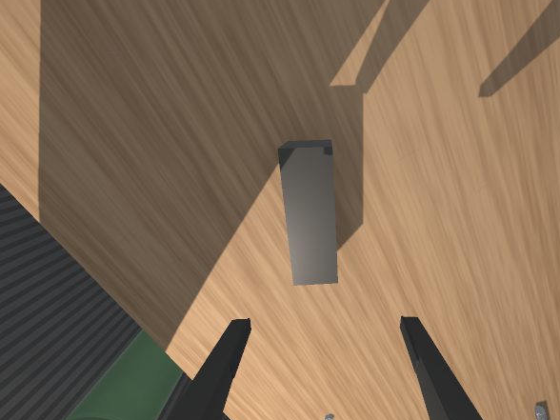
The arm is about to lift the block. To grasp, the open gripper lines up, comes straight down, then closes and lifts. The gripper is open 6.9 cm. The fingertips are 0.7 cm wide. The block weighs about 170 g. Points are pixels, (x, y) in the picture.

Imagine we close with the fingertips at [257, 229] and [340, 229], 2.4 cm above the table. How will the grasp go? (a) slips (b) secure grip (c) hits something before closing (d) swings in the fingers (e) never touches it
b
